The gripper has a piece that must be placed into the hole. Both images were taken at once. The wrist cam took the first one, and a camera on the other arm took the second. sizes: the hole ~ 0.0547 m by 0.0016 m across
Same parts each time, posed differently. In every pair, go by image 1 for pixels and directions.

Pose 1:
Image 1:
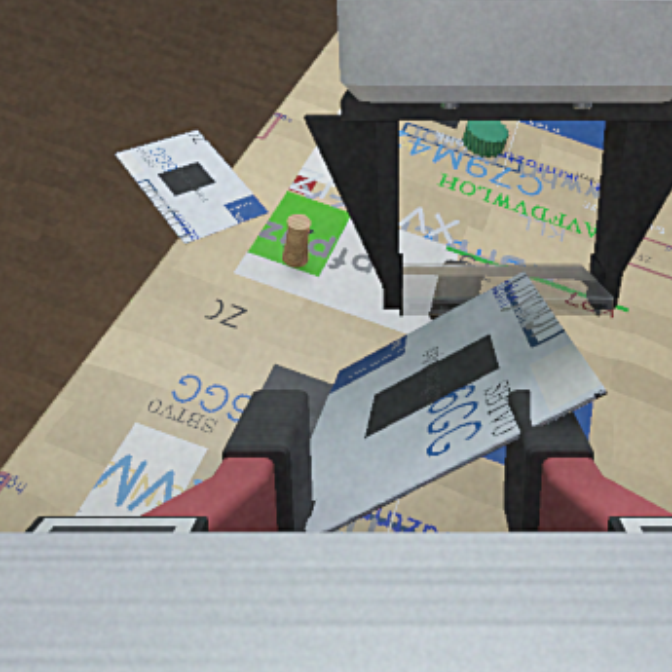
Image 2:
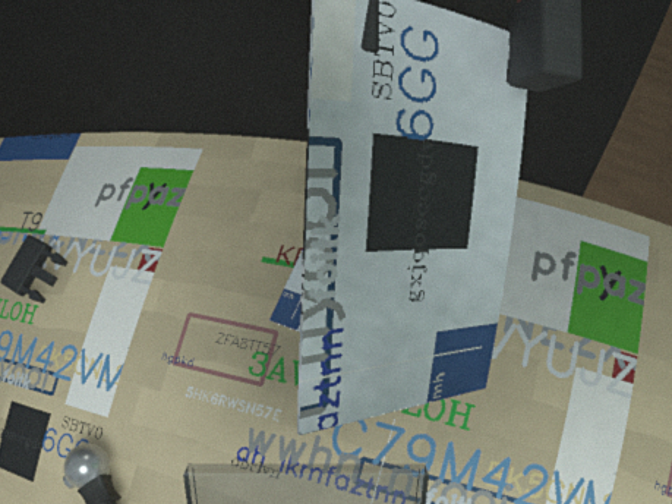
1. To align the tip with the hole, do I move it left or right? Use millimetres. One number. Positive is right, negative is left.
+20.9
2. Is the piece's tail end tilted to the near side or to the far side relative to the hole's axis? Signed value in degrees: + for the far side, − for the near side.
-4.2
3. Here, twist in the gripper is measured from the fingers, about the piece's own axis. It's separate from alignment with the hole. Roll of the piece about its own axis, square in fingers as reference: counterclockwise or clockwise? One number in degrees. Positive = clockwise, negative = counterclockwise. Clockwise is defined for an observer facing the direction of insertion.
-29.6
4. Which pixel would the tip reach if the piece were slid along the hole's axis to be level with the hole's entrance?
(428, 305)

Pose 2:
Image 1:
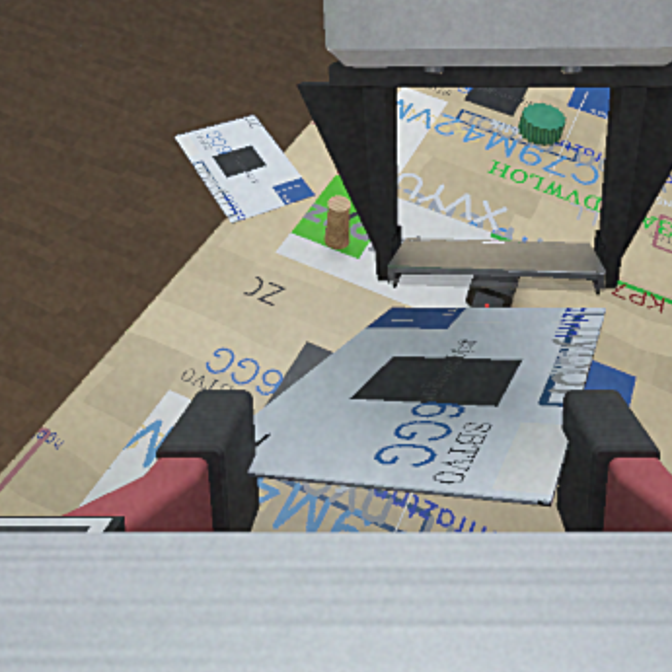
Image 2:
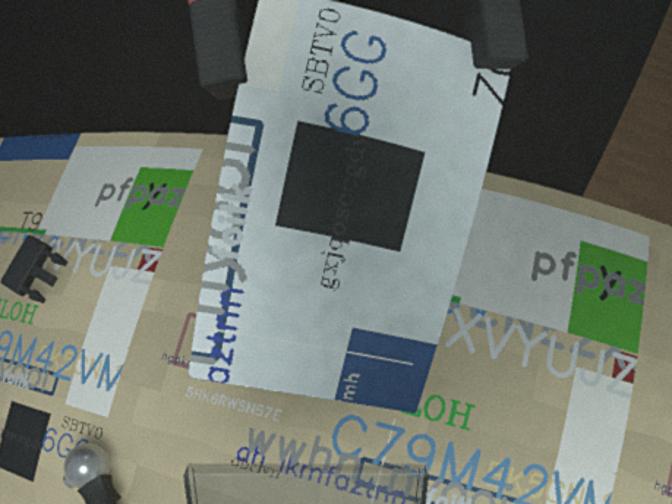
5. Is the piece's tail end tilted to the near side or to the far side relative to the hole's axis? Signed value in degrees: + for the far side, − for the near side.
+0.3
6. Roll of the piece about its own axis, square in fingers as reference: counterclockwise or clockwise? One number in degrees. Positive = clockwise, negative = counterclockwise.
-5.7
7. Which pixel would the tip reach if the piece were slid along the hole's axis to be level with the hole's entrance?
(494, 290)
